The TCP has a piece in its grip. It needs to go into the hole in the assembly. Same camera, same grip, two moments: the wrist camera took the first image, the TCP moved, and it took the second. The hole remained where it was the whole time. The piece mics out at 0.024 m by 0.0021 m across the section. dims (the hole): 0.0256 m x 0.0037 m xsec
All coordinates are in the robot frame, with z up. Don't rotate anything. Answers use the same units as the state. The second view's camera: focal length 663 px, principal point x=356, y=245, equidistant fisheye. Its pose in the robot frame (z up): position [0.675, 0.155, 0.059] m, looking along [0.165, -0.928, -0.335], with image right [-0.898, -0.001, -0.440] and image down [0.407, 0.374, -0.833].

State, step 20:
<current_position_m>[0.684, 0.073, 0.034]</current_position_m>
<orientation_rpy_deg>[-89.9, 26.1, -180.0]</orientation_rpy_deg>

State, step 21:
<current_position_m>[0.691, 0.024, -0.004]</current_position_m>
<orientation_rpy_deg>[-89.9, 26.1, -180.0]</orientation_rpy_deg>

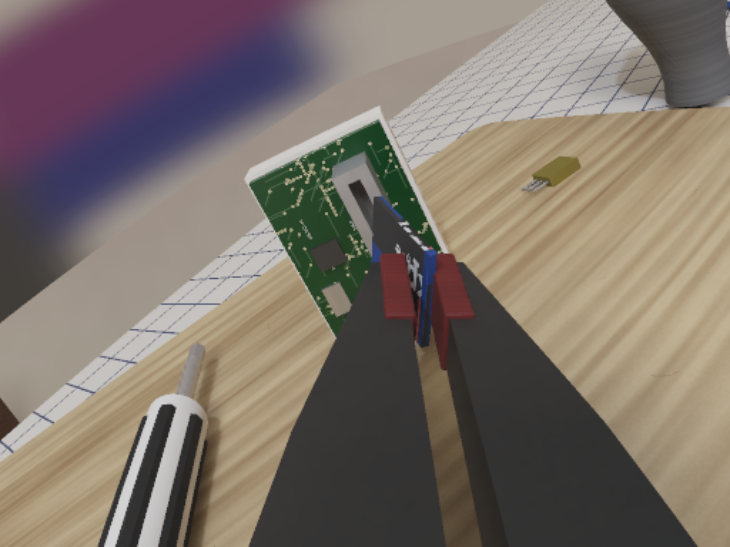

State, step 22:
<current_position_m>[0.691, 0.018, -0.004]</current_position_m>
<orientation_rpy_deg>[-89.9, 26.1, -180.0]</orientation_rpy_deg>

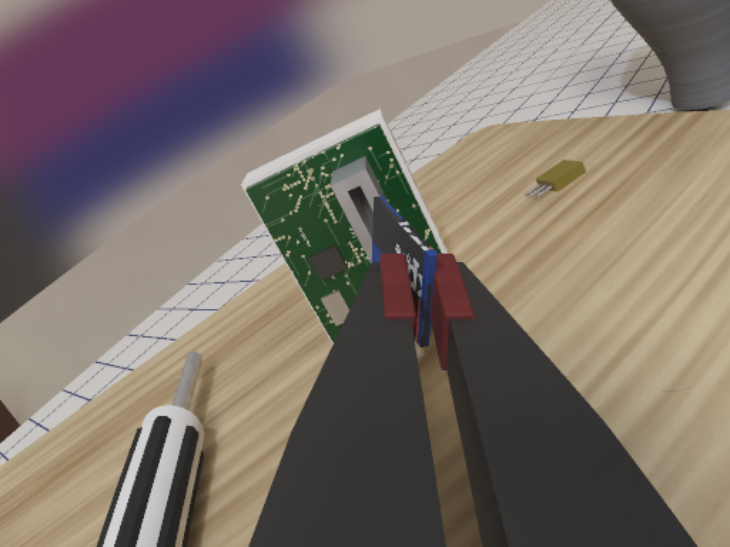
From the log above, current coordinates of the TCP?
[0.691, 0.018, -0.004]

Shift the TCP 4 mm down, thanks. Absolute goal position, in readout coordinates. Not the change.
[0.691, 0.018, -0.008]

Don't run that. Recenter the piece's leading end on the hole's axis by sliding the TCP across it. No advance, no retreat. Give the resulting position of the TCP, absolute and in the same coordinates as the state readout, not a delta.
[0.691, 0.018, -0.004]
